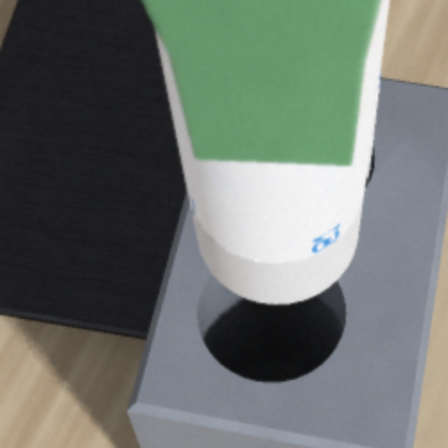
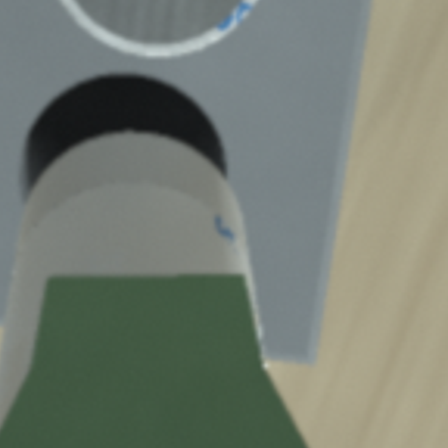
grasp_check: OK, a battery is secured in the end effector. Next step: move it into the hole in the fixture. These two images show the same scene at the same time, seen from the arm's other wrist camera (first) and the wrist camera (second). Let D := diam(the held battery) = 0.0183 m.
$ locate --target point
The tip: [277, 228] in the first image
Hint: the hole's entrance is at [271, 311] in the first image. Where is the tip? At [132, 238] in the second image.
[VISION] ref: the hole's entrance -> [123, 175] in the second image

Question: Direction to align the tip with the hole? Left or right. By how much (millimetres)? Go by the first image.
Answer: Left, 1.0 mm

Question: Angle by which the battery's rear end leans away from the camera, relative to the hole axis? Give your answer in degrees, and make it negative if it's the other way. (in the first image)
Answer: -5

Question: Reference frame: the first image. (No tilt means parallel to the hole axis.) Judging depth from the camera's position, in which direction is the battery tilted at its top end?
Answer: Toward the camera's position
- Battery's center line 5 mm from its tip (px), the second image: [132, 259]
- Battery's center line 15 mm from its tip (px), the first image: [275, 172]
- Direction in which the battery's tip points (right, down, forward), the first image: [0.02, 0.42, 0.91]
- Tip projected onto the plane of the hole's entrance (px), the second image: [133, 175]
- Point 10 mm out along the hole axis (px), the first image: [270, 279]
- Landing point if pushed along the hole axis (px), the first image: [279, 312]
